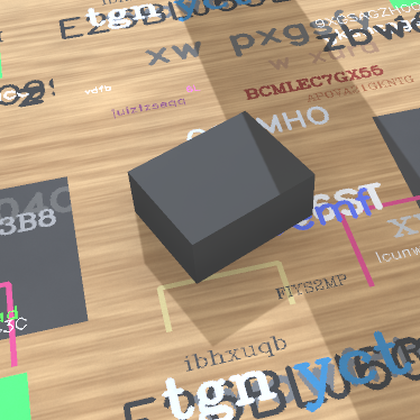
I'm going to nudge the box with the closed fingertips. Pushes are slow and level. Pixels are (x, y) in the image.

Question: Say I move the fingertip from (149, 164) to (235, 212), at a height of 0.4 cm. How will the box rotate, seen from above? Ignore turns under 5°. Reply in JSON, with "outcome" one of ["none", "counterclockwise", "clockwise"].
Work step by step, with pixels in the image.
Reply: In the image, it goes mostly right.
The center of mass is at (222, 193). Projected to the push's height, it's at (222, 208).
The push's line passes through the center of mass.
Pushing right, through the center of mass, slides it with almost no turn.
Answer: {"outcome": "none"}
